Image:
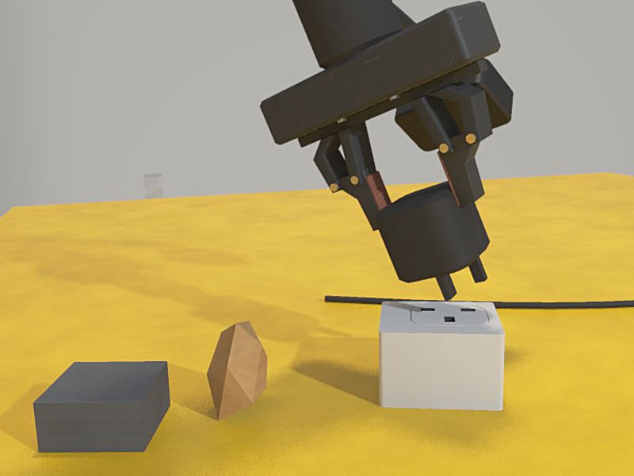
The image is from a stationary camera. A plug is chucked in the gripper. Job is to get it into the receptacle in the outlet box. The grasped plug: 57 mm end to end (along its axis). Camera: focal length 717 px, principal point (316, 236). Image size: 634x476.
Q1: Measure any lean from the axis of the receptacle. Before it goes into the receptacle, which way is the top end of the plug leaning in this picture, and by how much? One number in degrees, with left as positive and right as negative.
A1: 21°
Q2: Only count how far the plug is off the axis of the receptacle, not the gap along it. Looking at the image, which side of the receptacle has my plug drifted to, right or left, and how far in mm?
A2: Right, 4 mm
